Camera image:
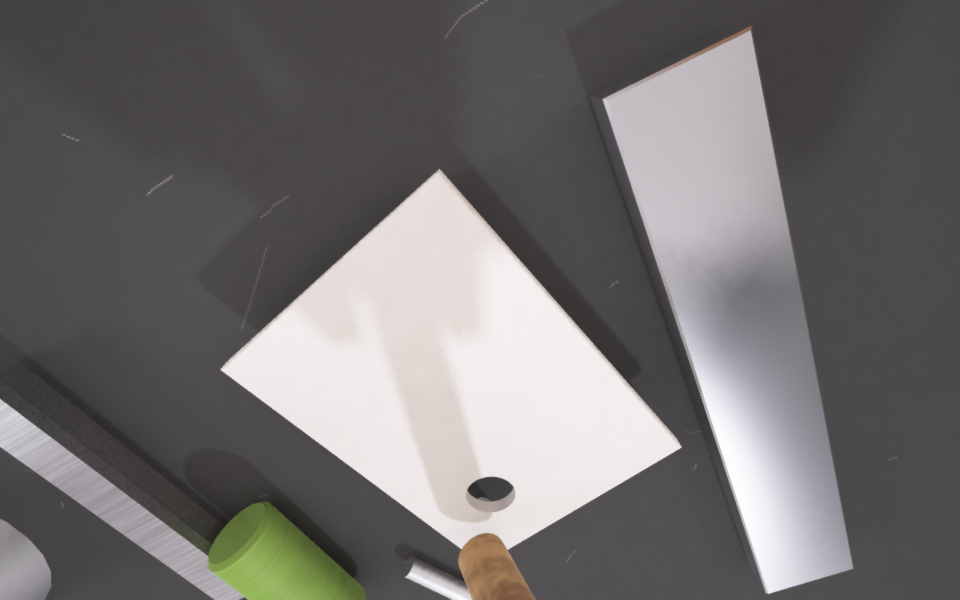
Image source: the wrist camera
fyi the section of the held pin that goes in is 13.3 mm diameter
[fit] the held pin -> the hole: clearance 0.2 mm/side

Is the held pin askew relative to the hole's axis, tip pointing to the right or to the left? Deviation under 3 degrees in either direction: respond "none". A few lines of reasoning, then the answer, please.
Tip at [482, 556]
10 mm back along its center line: [494, 581]
If it were straight, that would be at [483, 592]
The difference has a component of 11.6 px to the right
At about 3.96 px/mm, that's 11.6 / 3.96 = 2.9 mm
Its tail end leans asin(2.9 / 10) = 17° that way, so its tip points to the left
Answer: Left
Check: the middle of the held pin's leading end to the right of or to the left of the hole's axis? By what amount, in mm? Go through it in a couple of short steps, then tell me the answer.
Tip at [482, 556], hole at [490, 494]
Gap along the axis ≈ 8.0 mm
Pushed straight in, it lands at [481, 530]
Its miss has a component of 11.0 px to the left
Scale that way ≈ 3.56 px/mm
Offset = 11.0 / 3.56 = 3.1 mm
Answer: Left, 3.1 mm
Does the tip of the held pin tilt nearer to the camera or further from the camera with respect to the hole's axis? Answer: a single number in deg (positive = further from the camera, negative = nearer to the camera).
17
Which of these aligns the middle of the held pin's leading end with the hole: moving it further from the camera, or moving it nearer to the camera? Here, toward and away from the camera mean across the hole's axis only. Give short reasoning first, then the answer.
Tip at [482, 556], hole at [490, 494]
Gap along the axis ≈ 8.0 mm
Pushed straight in, it lands at [481, 530]
Its miss has a component of 34.9 px further from the camera
Scale that way ≈ 2.51 px/mm
Offset = 34.9 / 2.51 = 13.9 mm
Answer: Nearer
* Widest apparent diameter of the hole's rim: 50 px
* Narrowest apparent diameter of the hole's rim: 36 px
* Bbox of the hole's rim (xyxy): [466, 476, 515, 512]
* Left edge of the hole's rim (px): [465, 496]
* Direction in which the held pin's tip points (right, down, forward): [-0.31, -0.13, 0.94]
